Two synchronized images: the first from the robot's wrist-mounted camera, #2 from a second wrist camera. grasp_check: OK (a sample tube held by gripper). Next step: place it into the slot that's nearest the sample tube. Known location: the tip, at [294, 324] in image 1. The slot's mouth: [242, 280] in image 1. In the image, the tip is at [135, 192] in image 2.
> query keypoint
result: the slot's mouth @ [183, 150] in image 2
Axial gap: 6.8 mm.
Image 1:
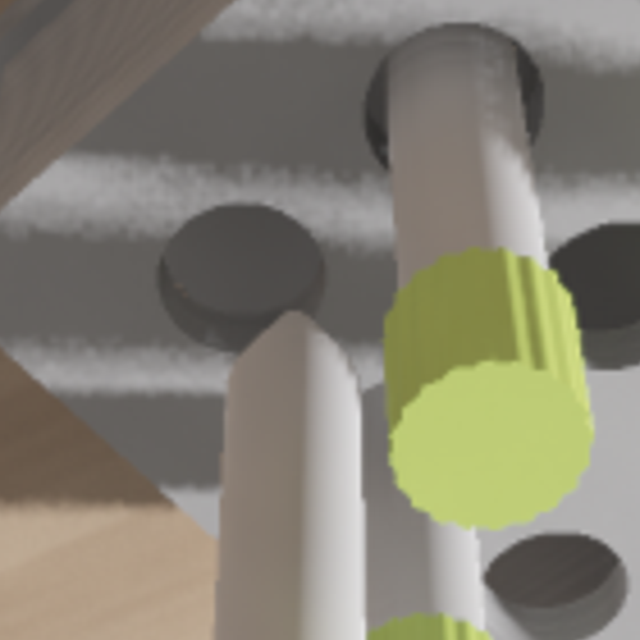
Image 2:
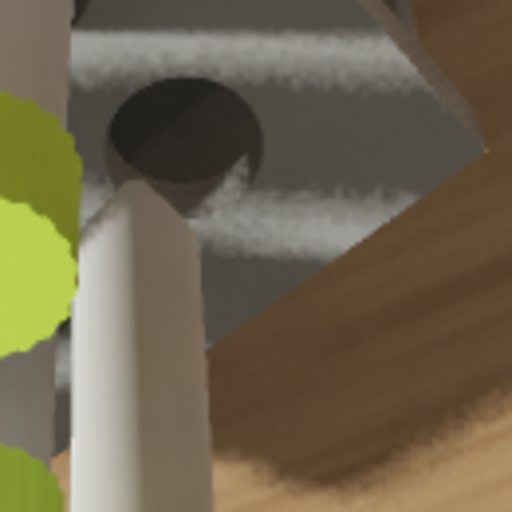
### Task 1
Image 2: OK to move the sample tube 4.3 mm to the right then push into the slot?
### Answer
Yes. It's already straight, so go ahead.
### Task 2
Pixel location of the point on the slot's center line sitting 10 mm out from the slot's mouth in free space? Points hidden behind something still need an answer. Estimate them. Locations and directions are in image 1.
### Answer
[240, 347]
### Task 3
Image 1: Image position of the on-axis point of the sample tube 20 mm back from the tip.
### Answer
[291, 469]
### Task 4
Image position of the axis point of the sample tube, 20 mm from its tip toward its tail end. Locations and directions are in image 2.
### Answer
[138, 331]
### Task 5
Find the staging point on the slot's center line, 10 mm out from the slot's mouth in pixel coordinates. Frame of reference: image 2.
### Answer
[185, 212]
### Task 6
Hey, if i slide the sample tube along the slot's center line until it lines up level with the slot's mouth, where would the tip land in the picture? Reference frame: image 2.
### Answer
[135, 150]
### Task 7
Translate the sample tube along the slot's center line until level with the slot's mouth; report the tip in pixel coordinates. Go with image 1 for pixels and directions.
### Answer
[293, 279]
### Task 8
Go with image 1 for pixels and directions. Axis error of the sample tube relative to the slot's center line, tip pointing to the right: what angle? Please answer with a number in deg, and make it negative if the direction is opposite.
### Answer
+1
